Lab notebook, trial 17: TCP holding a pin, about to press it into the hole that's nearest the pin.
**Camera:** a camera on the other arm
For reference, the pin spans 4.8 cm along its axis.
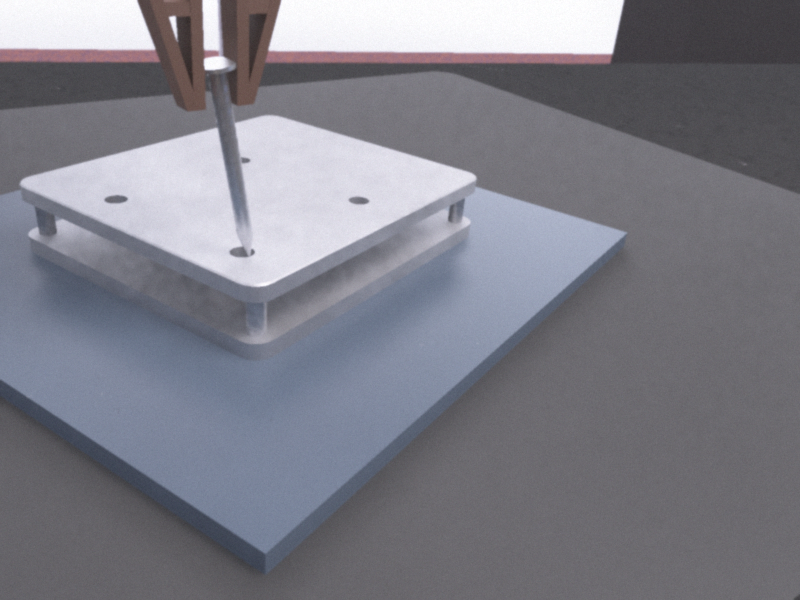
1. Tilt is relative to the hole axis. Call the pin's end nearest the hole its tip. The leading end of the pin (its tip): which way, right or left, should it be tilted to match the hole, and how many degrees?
Left, 8°

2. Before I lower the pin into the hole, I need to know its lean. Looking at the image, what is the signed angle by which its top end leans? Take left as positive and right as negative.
8°

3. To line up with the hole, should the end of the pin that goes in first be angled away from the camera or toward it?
toward

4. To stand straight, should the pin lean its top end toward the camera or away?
away

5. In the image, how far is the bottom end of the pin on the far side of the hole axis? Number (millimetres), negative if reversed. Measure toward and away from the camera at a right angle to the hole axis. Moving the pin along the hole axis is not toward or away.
-2.4

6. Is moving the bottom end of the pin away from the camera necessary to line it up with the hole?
yes

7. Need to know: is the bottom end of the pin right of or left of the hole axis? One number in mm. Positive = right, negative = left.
1.7

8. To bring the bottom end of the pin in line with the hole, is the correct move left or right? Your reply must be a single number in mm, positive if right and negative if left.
-1.7

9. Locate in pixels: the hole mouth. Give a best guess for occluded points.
[242, 252]

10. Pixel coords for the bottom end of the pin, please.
[249, 255]

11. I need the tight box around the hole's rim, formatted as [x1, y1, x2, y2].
[229, 246, 255, 257]

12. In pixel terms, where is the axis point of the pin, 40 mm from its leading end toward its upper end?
[221, 99]

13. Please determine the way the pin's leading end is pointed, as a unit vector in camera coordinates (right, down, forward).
[0.04, 0.82, 0.57]

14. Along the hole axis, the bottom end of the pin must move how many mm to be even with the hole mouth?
0.2 mm

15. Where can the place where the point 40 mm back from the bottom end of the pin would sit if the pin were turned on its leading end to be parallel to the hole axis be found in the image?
[245, 94]

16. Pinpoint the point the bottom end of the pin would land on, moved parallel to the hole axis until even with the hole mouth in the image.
[249, 256]
